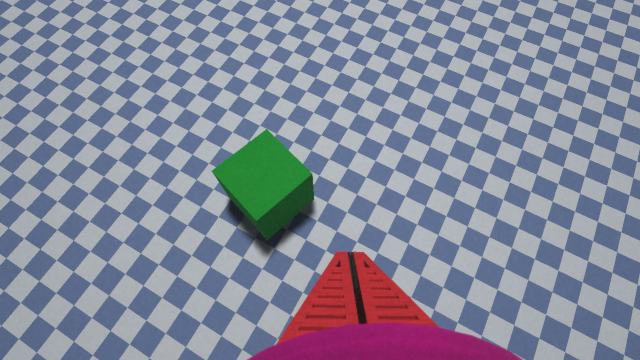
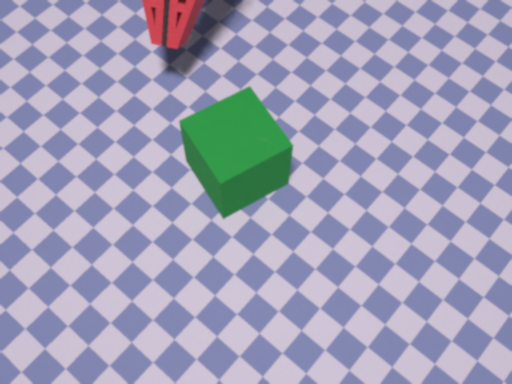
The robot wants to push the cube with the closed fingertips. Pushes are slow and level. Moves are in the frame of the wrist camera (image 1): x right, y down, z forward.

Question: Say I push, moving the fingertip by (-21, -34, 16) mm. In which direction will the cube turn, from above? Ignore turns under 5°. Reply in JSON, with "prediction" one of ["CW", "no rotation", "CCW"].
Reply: {"prediction": "CCW"}
